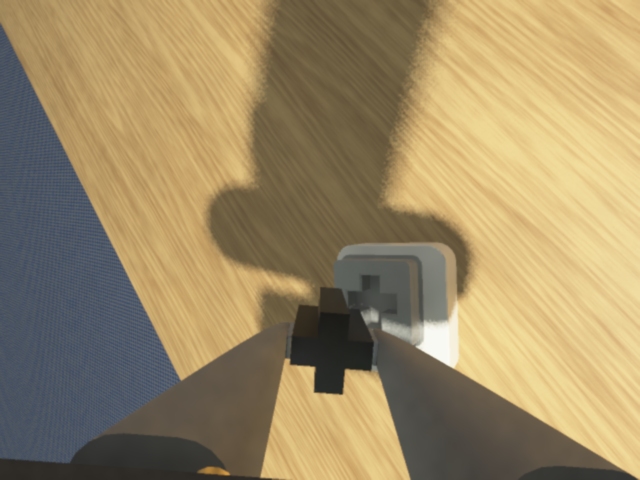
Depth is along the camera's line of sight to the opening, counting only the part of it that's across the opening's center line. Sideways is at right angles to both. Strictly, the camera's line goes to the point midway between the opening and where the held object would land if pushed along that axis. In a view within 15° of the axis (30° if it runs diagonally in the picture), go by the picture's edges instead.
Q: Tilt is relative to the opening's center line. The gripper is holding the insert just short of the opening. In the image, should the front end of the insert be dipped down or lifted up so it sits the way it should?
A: down
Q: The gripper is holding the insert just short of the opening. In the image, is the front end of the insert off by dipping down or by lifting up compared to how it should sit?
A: up
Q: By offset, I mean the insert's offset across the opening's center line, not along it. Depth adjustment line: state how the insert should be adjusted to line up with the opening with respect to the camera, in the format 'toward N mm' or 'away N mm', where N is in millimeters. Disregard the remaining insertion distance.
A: toward 6.1 mm
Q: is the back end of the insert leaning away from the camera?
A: no
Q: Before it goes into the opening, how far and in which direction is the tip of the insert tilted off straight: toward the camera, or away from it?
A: 31° away from the camera
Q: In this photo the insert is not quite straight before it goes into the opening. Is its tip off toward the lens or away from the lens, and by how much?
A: Away from the lens, 31°
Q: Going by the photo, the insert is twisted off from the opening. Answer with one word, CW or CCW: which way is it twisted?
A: CW
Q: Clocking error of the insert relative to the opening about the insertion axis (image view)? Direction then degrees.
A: CW 7 deg
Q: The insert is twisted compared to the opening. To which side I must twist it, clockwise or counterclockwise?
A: Counterclockwise
